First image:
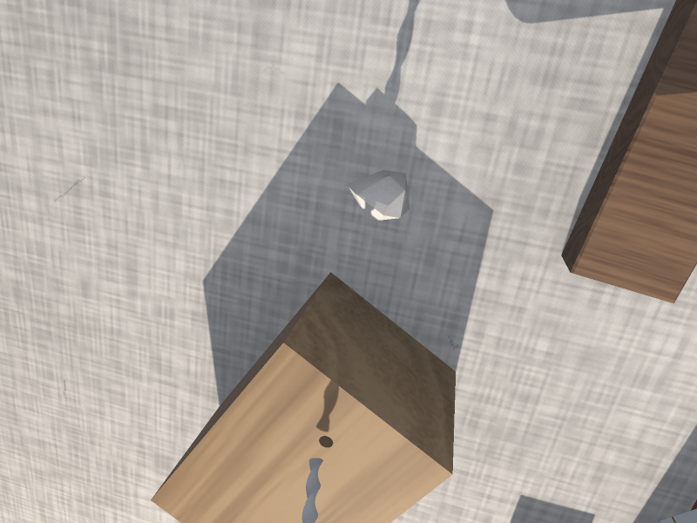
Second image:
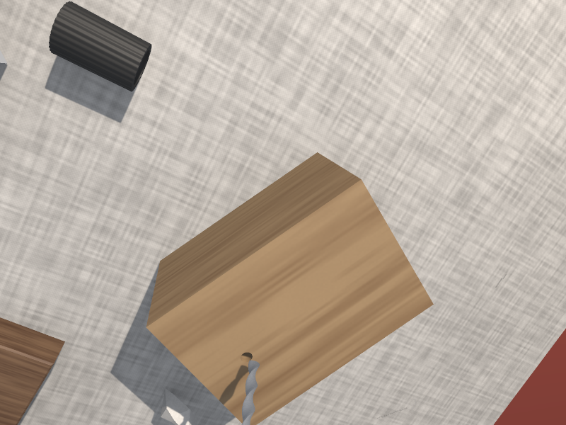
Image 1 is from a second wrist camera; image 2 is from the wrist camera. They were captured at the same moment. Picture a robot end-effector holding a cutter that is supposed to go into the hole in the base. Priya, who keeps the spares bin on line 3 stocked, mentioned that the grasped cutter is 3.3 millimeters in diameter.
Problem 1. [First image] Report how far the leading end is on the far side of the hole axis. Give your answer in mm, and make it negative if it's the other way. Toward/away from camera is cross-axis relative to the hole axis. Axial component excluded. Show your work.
The first image: leading end at (316, 460), hole at (326, 441)
The second image: leading end at (254, 362), hole at (246, 357)
Let g be the gap along the axis, d the offset away from the first image's camera, and s the offset to the right in the first image
s ≈ -0.6 mm
In the first image it looks 4.6 mm out along the axis: 0.69 g + 0.72 d = 4.6
In the second image it looks 2.0 mm out along the axis: 0.62 g - 0.56 d - 0.55 s = 2.0
Solving: g = 4.5 mm, d = 2.0 mm
Final answer: 2.0
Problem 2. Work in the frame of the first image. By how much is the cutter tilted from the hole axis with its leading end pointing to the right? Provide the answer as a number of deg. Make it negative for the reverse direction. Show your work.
Leading end at (316, 460)
10 mm back along its center line: (312, 492)
If it were straight, that would be at (303, 493)
The difference has a component of 8.2 px to the right
At about 4.66 px/mm, that's 8.2 / 4.66 = 1.8 mm
Its back end leans asin(1.8 / 10) = 10° that way, so its leading end points to the left
Final answer: -10
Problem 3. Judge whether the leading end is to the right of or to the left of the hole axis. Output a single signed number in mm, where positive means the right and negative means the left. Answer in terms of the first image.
-0.6
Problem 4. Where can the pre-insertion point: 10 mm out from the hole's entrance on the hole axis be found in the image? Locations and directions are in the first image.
(314, 472)
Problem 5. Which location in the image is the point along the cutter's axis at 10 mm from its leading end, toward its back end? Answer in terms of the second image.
(251, 388)
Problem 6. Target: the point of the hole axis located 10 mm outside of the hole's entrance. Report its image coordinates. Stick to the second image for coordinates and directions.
(250, 380)
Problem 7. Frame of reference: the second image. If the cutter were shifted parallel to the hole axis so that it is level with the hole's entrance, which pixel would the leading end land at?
(252, 352)
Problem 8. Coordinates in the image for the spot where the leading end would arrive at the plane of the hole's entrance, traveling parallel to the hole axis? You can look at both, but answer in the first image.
(321, 447)
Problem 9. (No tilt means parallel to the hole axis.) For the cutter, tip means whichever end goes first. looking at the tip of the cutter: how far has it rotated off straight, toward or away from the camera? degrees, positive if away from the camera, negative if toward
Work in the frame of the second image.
+2°
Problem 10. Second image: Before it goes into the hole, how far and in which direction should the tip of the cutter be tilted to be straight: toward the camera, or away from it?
2° toward the camera
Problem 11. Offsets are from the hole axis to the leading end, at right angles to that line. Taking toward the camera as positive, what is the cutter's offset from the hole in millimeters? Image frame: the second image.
1.0 mm
